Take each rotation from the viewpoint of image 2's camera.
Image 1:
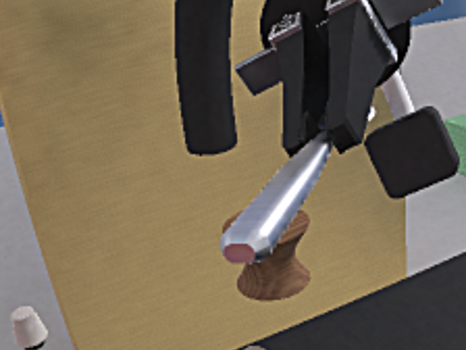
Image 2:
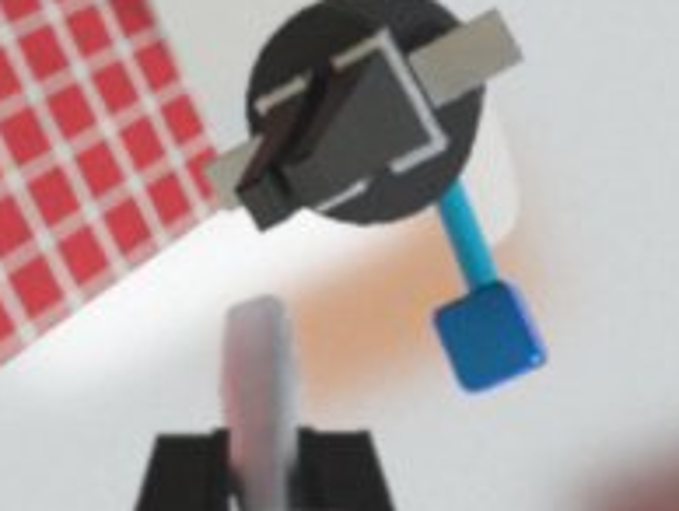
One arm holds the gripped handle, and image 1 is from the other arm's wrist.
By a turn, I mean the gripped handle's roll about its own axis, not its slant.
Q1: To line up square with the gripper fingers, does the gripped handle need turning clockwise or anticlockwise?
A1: Clockwise
